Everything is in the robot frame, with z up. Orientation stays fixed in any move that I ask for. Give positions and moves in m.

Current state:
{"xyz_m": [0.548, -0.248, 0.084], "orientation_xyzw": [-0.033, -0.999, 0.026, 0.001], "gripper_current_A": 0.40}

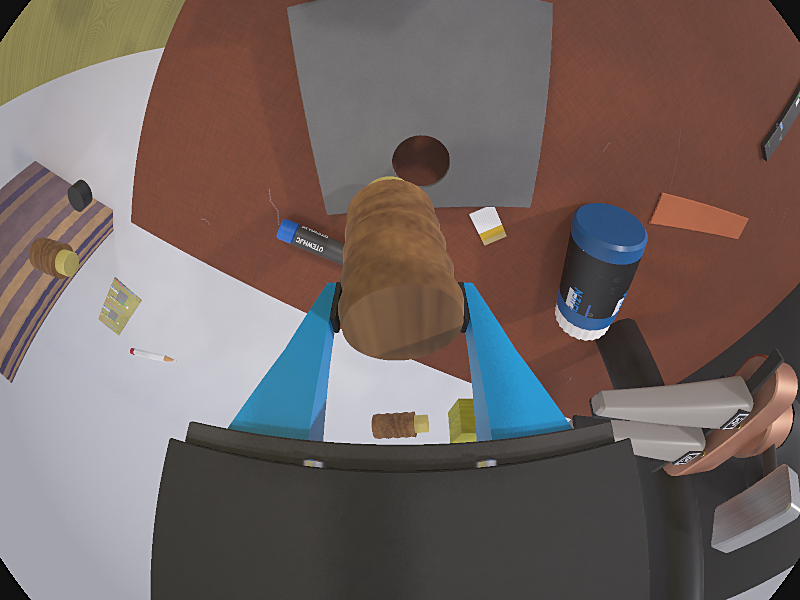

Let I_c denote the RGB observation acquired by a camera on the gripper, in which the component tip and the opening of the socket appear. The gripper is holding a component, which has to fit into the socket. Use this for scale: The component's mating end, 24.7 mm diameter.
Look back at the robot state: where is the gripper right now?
[0.548, -0.248, 0.084]
